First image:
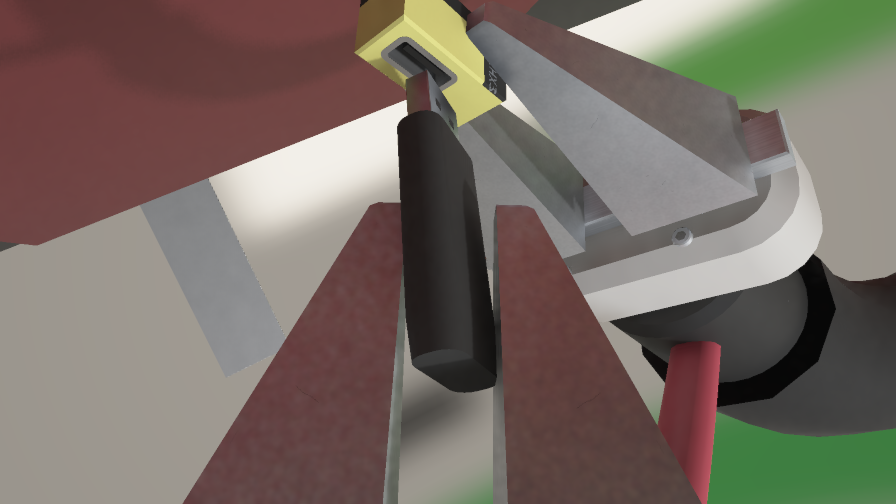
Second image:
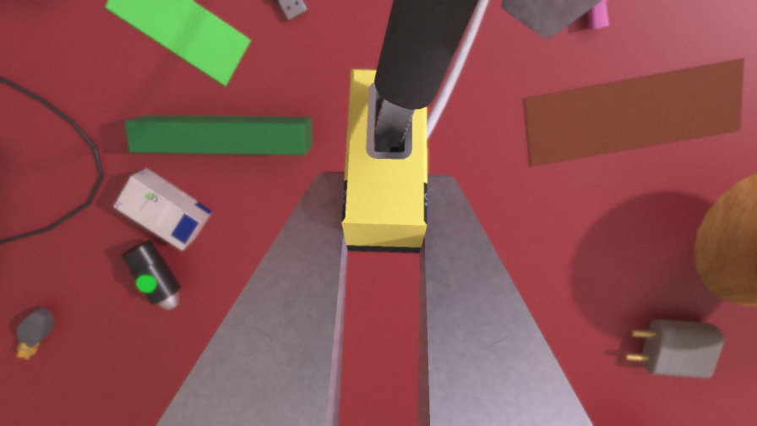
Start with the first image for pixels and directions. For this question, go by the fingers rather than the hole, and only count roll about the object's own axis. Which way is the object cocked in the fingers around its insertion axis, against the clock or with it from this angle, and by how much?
Against the clock, 26.4°
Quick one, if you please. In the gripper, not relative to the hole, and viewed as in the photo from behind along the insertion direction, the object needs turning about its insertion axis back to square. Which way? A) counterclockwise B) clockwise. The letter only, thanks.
B
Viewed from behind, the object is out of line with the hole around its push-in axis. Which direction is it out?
Clockwise
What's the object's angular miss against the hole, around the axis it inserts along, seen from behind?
16.7 degrees clockwise
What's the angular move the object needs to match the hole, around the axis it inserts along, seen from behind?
16.7 degrees counterclockwise
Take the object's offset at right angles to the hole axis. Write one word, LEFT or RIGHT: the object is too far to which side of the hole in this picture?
RIGHT
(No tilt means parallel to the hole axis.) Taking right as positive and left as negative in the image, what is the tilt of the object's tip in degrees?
-5.4°
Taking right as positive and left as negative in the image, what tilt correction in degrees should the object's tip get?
5.4°
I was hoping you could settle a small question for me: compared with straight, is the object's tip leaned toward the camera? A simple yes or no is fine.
No
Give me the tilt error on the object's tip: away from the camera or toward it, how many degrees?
Away from the camera, 7.2°
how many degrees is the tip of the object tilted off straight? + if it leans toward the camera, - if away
-7.2°
